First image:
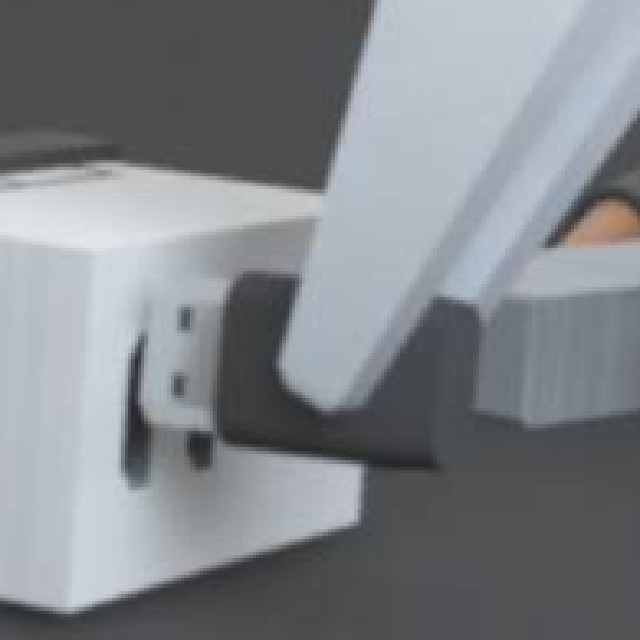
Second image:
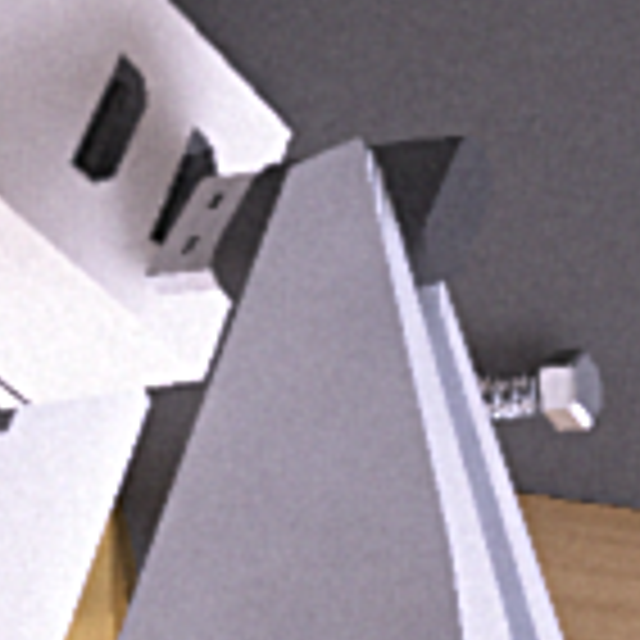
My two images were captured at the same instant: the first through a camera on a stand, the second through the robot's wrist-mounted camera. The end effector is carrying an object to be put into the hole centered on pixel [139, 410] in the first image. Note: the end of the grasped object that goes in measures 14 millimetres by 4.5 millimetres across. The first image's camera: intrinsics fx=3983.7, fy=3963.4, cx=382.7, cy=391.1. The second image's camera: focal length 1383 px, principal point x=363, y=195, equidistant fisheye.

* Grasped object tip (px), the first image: x=157, y=347
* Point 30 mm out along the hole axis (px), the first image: x=425, y=462
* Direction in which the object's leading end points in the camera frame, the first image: [-0.85, -0.11, 0.52]
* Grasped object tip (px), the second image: x=183, y=242
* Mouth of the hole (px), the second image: x=188, y=196
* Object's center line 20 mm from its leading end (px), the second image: x=345, y=221
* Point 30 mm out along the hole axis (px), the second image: x=425, y=130
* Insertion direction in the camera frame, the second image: [-0.80, 0.20, 0.57]
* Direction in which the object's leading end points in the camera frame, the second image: [-0.82, 0.12, 0.56]
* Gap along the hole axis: 0.16 cm
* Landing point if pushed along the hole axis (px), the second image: x=171, y=245
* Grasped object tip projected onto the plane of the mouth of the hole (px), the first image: x=141, y=345
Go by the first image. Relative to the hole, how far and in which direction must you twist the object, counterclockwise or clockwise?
Twist it 7° counterclockwise.
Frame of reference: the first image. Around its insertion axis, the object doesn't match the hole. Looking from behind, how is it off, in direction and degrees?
Clockwise by 7°
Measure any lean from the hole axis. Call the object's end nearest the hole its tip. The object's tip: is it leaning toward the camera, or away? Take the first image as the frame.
away
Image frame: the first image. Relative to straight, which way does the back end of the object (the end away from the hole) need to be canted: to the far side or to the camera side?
Far side
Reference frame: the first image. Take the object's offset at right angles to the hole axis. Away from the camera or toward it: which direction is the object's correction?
Away from the camera.
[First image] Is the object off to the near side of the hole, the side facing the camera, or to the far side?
near
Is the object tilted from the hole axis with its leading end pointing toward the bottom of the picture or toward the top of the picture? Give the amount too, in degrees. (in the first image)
Down, 2°
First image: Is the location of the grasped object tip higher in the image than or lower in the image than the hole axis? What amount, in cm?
Higher, 0.60 cm
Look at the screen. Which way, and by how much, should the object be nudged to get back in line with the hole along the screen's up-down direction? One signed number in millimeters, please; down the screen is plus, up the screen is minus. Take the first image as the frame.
+6.0 mm
